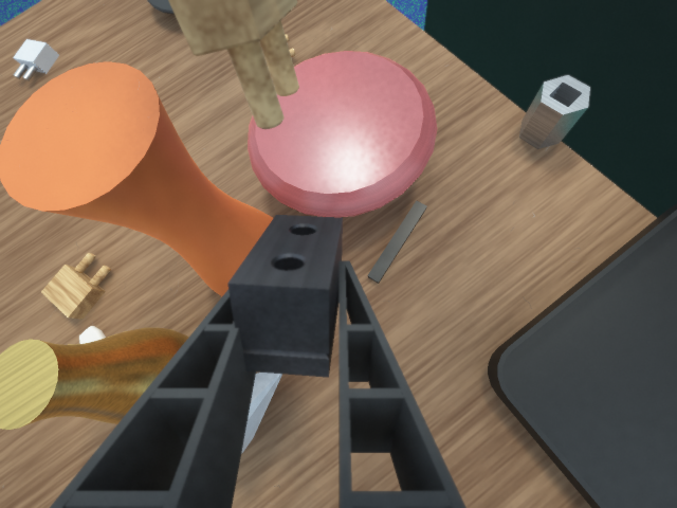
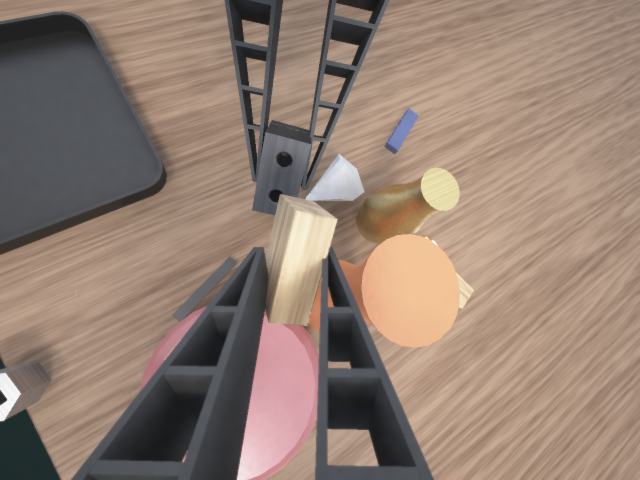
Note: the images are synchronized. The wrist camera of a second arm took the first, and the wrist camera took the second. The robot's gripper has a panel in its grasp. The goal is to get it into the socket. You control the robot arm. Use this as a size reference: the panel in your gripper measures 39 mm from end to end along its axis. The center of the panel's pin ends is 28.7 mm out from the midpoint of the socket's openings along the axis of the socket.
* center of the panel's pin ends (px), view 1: (280, 107)
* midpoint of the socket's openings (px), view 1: (296, 243)
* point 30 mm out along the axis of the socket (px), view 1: (290, 103)
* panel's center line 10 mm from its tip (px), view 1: (264, 55)
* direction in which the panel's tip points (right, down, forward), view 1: [0.21, 0.71, 0.68]
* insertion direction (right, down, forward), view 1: [-0.02, 0.89, 0.46]
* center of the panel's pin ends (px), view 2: (278, 230)
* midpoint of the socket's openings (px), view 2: (279, 179)
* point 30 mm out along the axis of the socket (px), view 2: (271, 211)
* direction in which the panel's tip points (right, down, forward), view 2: [-0.28, -0.31, 0.91]
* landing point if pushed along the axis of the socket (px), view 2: (284, 198)
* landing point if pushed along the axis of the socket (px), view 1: (287, 229)
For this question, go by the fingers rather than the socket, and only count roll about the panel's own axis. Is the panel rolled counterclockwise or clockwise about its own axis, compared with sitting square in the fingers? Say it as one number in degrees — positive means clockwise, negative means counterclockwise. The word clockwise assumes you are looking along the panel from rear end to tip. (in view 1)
16
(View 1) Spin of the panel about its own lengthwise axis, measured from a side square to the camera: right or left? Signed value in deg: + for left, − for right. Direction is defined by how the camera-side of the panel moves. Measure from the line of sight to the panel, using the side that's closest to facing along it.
19
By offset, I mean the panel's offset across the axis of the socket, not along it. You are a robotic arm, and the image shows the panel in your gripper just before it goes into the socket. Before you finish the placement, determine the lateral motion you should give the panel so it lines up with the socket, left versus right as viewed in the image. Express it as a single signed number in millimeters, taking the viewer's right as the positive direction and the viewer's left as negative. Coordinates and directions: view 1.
+2 mm
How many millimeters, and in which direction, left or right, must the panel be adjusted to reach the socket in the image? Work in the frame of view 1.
2 mm, right
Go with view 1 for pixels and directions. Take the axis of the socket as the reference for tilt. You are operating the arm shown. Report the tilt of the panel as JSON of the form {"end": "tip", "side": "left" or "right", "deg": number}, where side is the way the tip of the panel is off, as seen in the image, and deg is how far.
{"end": "tip", "side": "right", "deg": 15}
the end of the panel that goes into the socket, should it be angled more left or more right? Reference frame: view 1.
left
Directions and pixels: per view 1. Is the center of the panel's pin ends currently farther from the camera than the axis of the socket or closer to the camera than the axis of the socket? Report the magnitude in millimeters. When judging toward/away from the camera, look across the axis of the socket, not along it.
9 mm farther
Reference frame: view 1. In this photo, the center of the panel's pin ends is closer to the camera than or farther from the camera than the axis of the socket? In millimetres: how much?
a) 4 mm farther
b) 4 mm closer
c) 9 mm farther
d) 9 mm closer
c
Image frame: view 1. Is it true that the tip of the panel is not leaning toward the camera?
Yes
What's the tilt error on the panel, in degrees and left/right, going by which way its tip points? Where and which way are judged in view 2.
12° left
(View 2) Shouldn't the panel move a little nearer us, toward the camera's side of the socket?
Yes
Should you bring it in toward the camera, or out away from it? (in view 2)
In toward the camera
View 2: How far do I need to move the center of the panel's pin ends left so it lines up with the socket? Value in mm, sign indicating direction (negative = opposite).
4
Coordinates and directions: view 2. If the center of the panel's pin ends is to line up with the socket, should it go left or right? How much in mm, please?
4 mm left
